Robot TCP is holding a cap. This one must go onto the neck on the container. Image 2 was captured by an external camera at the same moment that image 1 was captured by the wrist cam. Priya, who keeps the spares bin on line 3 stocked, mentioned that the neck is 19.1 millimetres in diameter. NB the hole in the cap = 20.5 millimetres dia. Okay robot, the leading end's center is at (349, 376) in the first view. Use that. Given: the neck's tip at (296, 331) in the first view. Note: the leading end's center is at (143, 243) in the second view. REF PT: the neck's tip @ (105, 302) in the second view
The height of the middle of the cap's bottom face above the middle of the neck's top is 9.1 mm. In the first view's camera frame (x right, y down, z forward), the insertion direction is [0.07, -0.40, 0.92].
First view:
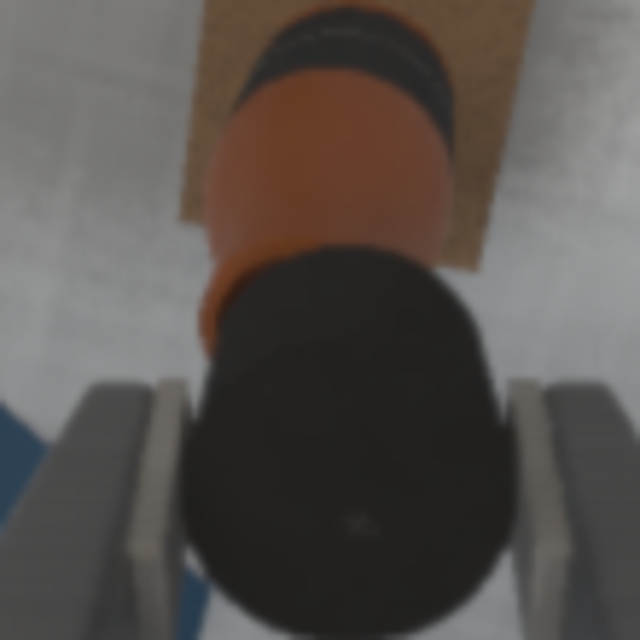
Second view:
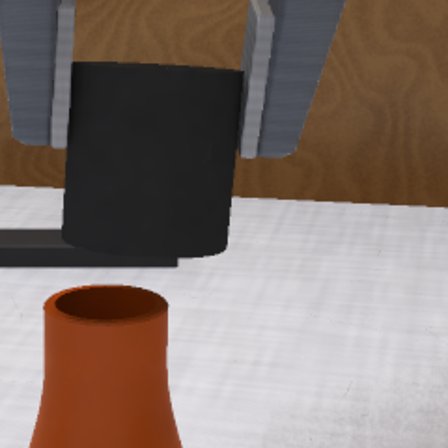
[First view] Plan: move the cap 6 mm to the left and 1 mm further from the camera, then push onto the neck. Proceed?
Not yet. Tilt the cap's rear end 3° to the left and 7° further from the camera, pivoting on its leading end. Then make that move, and guide it straight on.
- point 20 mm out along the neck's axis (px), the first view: (272, 434)
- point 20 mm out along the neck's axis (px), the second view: (106, 172)
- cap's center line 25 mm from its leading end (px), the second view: (157, 70)
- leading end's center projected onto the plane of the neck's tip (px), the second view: (142, 302)
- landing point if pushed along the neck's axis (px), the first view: (355, 333)

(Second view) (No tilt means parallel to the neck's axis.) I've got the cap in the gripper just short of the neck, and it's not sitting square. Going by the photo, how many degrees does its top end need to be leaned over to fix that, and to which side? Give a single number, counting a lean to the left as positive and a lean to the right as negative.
4°

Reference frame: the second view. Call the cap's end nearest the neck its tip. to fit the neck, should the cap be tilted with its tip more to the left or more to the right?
right

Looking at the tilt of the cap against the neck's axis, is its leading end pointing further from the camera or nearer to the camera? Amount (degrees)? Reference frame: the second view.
nearer, 7°

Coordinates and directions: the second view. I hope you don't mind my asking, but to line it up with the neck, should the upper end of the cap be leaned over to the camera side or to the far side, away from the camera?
Camera side
